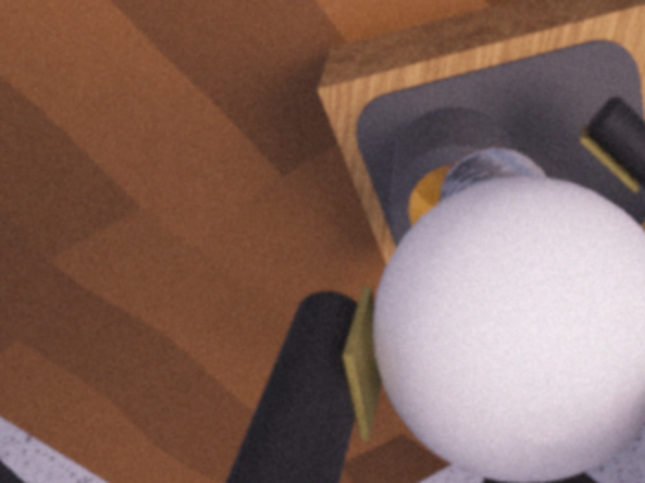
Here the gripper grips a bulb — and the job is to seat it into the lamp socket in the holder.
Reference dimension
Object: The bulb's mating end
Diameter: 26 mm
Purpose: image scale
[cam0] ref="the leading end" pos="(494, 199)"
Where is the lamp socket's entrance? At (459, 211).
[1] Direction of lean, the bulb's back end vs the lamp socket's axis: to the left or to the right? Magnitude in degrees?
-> right, 1 degree

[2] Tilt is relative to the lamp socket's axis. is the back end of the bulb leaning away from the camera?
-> no

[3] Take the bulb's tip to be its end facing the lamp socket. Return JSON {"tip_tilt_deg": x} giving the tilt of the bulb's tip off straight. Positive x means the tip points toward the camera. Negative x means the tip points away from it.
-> {"tip_tilt_deg": -4}

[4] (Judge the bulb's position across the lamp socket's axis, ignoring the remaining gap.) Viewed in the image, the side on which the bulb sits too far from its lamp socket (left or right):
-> Right

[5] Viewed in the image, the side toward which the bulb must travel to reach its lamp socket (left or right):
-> Left

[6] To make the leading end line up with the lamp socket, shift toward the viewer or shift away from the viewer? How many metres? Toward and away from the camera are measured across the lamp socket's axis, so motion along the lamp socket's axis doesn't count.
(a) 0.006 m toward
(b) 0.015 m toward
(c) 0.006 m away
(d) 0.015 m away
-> d

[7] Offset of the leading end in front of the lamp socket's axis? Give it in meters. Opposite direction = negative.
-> 0.015
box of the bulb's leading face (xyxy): [443, 149, 545, 246]
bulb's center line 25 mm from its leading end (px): (506, 247)
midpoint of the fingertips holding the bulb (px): (526, 324)
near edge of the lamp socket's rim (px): (452, 164)
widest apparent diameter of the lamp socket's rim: 100 px
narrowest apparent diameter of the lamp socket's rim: 90 px
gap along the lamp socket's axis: 0.026 m
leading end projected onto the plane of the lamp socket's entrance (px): (486, 154)
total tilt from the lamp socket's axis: 4 degrees
